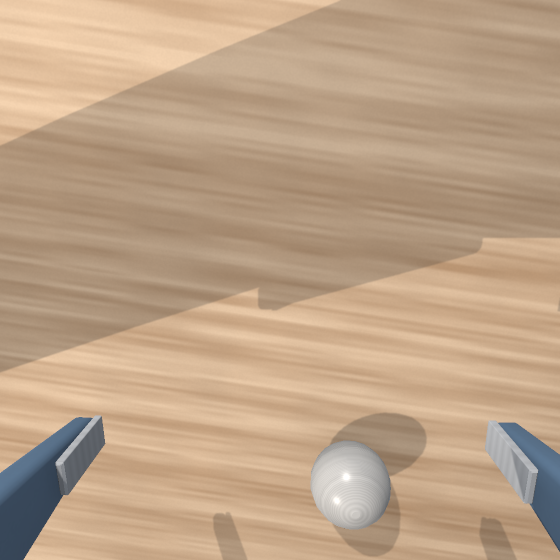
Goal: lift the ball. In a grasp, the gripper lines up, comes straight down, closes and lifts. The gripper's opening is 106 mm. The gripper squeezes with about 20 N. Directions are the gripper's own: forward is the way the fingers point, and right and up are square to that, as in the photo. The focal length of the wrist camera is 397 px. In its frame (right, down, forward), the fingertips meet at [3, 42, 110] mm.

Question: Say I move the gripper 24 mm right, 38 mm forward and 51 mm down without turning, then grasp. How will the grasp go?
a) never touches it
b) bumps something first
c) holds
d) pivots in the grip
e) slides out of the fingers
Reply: c

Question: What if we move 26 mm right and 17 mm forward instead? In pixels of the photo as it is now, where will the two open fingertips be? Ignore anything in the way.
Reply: [207, 398] and [543, 402]

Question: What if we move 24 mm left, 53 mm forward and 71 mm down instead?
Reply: [122, 497] and [356, 501]

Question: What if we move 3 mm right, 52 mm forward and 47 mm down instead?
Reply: [178, 451] and [423, 454]
